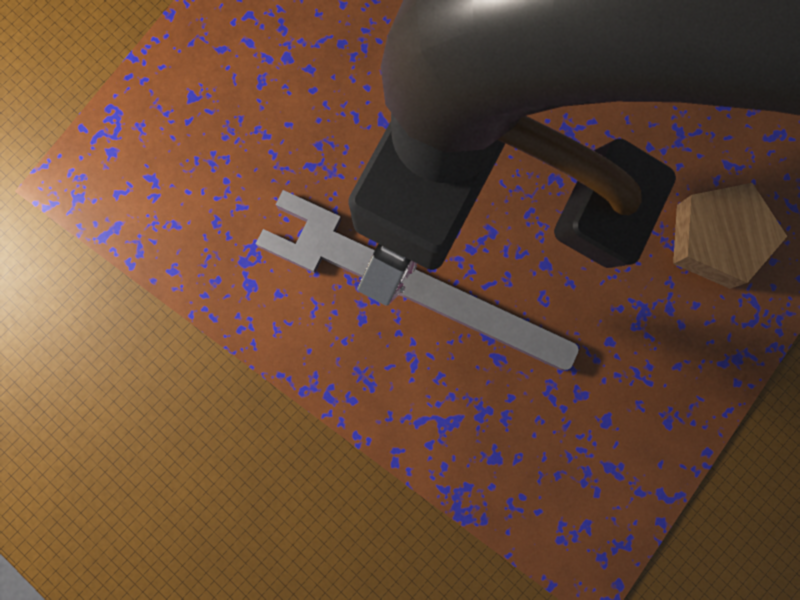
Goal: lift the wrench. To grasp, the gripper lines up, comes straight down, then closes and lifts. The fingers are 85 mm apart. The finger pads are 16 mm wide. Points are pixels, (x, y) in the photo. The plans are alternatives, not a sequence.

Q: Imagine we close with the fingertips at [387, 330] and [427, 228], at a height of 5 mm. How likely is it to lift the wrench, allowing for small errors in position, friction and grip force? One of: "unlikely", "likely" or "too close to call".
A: likely

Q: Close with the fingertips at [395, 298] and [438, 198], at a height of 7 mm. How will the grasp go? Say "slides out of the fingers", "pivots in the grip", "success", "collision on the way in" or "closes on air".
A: success

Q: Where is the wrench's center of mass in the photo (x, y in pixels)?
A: [406, 281]

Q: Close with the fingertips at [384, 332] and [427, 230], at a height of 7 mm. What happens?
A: It's held firmly, and lifts cleanly.

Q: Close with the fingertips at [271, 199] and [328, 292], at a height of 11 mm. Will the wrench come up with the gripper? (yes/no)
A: no

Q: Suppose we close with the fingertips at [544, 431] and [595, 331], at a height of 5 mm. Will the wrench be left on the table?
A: Yes.

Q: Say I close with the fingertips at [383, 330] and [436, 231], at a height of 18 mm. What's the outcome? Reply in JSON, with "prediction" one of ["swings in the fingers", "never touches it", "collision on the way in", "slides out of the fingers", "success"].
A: {"prediction": "never touches it"}

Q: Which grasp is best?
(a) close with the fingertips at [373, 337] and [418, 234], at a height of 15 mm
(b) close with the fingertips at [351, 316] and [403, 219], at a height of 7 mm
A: (b)

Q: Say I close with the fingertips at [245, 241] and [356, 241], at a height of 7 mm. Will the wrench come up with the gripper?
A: No

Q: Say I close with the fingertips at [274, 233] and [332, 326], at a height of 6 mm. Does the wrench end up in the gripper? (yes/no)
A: no
